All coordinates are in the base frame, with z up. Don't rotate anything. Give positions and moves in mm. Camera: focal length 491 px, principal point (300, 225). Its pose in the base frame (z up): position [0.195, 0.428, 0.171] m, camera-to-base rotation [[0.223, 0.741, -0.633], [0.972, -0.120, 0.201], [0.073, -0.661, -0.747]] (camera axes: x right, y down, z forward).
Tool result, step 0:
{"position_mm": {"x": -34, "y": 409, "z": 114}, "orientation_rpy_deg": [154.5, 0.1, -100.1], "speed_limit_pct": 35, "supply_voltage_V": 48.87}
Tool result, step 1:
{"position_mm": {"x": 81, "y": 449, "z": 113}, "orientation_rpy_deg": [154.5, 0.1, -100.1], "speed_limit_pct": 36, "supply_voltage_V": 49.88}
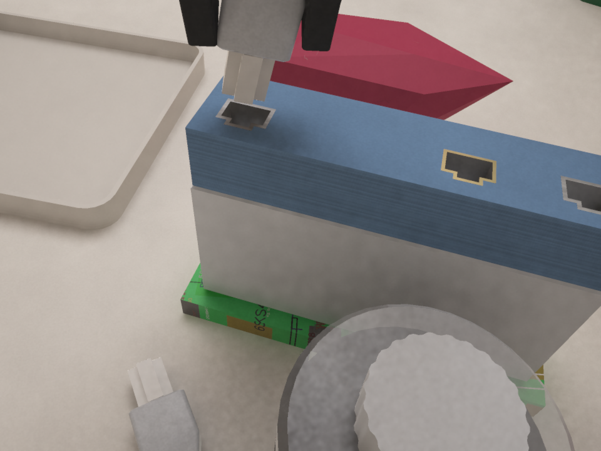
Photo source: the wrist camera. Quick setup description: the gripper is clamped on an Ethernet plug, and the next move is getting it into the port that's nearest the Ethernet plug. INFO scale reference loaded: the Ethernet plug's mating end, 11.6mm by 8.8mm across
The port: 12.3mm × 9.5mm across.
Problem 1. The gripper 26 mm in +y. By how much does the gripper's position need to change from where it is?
{"x": 0, "y": 26, "z": 0}

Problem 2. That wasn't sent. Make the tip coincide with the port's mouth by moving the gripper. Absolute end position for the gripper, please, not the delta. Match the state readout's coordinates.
{"x": 82, "y": 449, "z": 106}

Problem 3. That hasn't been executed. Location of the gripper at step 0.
{"x": -34, "y": 409, "z": 114}
